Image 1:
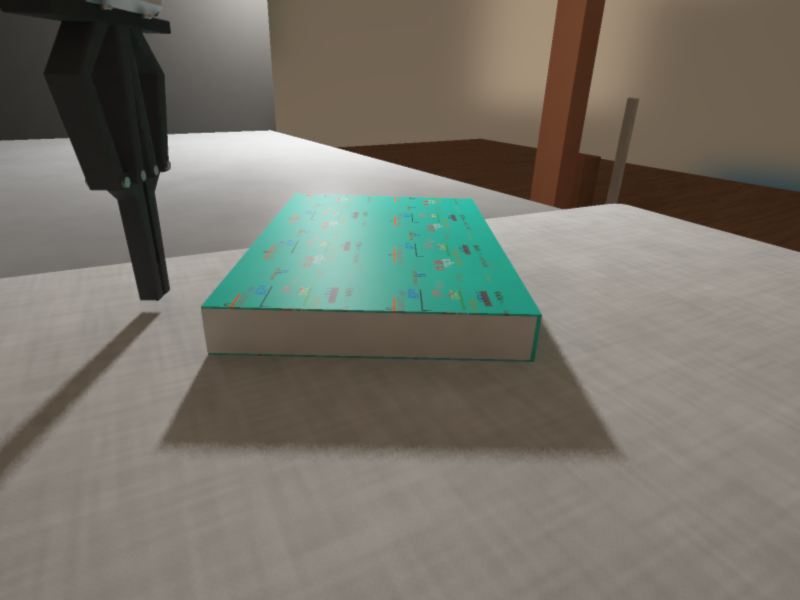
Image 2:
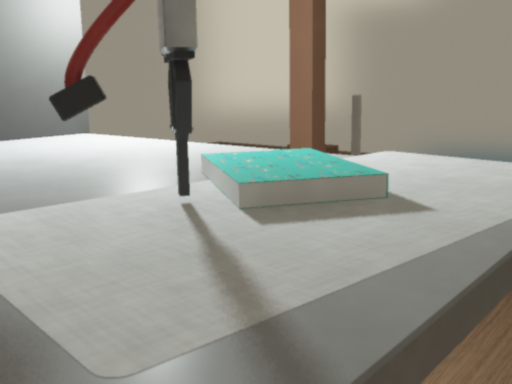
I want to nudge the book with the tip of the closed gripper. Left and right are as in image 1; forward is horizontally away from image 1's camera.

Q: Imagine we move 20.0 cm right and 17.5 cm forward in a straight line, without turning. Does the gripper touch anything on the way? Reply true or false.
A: true
